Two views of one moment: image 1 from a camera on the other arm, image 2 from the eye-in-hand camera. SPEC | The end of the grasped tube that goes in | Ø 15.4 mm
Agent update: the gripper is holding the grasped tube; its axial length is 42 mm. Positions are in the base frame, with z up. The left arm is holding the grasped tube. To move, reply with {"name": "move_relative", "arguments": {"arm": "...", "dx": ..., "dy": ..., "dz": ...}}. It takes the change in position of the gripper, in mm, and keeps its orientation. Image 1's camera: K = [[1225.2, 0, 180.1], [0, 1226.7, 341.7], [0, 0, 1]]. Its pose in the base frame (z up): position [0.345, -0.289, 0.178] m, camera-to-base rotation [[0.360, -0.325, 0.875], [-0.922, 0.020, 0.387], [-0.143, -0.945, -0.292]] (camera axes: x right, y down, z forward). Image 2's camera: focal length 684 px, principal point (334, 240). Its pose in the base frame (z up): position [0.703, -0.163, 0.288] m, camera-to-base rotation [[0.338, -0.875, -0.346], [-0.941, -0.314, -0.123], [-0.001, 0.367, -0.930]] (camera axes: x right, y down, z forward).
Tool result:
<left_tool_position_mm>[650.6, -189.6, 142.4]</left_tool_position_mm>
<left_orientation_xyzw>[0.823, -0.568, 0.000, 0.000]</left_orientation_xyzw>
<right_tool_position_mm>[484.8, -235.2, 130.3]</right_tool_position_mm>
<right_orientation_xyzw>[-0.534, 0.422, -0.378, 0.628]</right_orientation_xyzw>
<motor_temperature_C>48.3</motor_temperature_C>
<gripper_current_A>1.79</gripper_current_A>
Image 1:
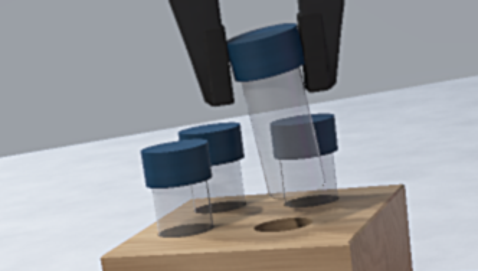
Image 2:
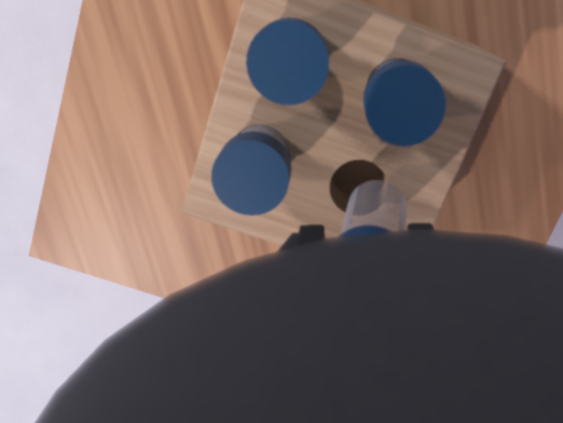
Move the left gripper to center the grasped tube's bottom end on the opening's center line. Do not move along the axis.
{"name": "move_relative", "arguments": {"arm": "left", "dx": 0.5, "dy": 5.2, "dz": 0.0}}
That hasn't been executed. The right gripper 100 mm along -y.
{"name": "move_relative", "arguments": {"arm": "right", "dx": 0.0, "dy": -100.0, "dz": 0.0}}
